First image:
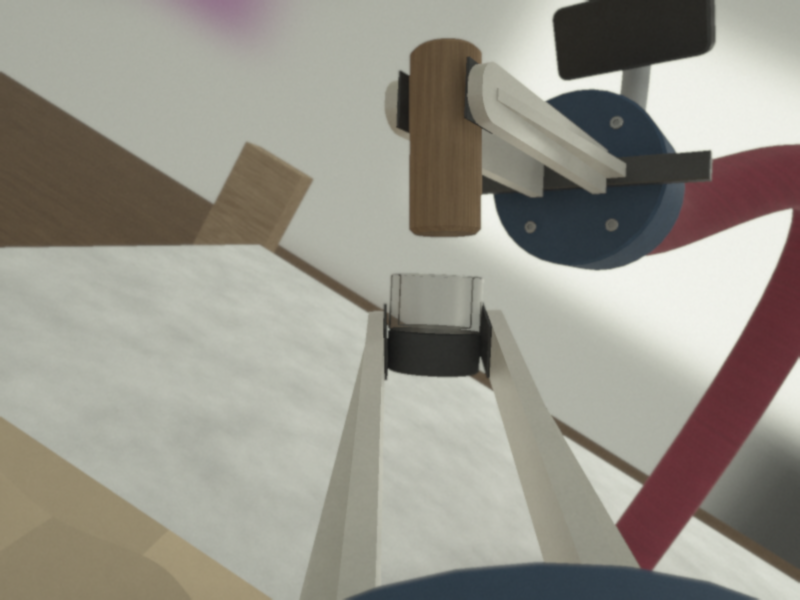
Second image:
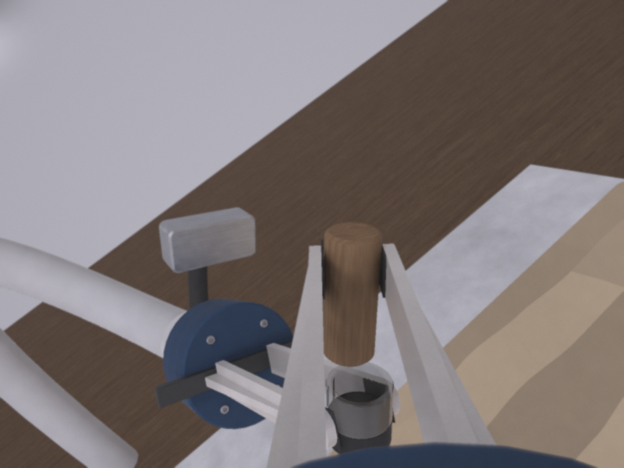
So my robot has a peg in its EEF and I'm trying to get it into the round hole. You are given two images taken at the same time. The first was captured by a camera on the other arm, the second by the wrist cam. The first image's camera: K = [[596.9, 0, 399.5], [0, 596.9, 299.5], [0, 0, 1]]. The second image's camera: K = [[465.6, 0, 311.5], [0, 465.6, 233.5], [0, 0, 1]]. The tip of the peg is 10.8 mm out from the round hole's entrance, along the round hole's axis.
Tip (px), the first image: (445, 234)
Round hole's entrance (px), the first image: (436, 275)
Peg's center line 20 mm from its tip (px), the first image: (445, 158)
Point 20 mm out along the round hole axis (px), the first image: (439, 202)
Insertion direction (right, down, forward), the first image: [-0.04, 1.00, 0.01]
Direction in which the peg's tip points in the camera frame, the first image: [0.00, 1.00, 0.00]
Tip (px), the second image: (348, 352)
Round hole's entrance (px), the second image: (359, 382)
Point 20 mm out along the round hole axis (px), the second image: (359, 336)
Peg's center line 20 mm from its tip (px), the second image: (350, 305)
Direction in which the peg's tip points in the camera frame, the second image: [-0.01, 0.93, 0.37]
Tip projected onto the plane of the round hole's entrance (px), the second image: (348, 376)
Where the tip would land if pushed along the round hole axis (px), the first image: (443, 275)
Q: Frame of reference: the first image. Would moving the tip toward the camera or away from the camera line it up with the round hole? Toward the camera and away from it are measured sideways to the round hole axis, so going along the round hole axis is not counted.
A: Away
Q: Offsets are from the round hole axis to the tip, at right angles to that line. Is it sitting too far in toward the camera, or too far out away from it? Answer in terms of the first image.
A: Too far in toward the camera
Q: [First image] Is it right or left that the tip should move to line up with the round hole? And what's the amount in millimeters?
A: Left, 2 mm
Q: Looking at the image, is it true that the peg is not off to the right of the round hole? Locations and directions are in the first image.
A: No
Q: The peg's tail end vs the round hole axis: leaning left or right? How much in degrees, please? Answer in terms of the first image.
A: Left, 2°
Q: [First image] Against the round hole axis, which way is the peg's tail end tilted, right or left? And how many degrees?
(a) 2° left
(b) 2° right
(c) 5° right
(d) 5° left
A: a
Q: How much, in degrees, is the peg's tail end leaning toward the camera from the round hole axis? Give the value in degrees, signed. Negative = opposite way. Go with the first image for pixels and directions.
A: 0
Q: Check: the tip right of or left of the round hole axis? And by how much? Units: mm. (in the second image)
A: Left, 4 mm
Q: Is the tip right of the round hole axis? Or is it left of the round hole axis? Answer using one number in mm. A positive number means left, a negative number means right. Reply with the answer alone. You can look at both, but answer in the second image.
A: +4
